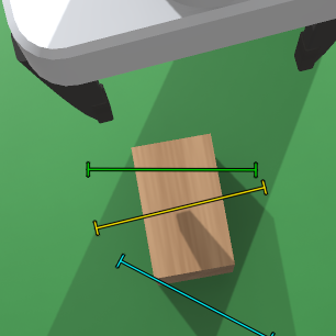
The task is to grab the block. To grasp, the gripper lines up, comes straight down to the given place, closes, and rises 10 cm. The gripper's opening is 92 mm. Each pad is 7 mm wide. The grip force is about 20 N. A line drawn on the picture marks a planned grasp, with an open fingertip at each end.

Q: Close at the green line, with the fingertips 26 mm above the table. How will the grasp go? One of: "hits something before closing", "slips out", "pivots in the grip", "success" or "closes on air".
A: success
